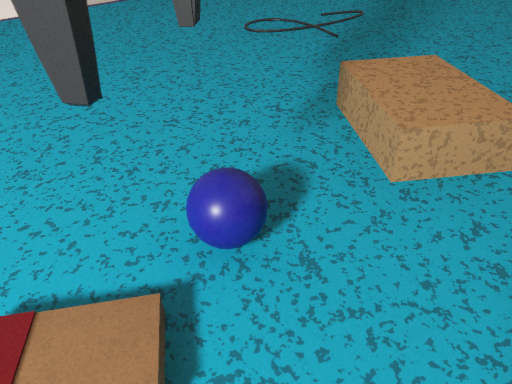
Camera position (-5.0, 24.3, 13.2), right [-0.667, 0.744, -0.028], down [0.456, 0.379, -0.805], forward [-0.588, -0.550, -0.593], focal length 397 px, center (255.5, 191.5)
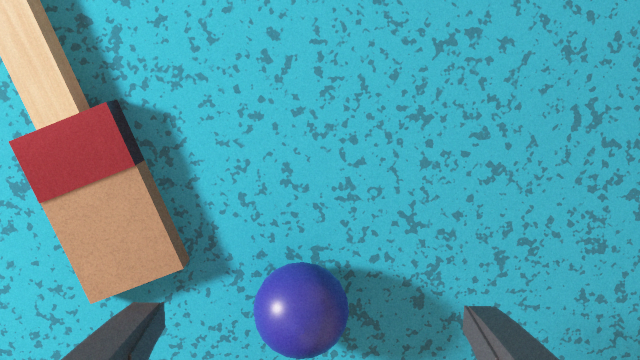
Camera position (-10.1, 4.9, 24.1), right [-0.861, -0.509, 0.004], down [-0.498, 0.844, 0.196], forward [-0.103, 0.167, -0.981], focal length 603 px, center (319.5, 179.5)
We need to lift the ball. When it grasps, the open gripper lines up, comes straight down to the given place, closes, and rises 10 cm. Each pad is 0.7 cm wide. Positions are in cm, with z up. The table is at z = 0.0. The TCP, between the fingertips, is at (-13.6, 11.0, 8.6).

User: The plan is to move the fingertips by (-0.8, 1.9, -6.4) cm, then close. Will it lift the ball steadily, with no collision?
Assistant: Yes

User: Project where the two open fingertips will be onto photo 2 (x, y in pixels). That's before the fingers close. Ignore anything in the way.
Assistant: (201, 296) and (413, 298)

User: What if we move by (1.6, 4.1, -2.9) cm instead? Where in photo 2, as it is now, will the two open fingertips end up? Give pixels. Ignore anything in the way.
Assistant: (85, 354) and (334, 356)

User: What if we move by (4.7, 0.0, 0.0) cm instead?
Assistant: (8, 230) and (315, 234)

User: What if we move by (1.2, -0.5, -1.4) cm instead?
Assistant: (148, 260) and (427, 263)

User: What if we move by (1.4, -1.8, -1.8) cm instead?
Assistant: (164, 218) and (441, 221)

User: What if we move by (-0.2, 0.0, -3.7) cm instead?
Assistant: (198, 271) and (442, 274)

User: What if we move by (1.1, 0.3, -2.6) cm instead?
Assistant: (149, 270) and (408, 273)
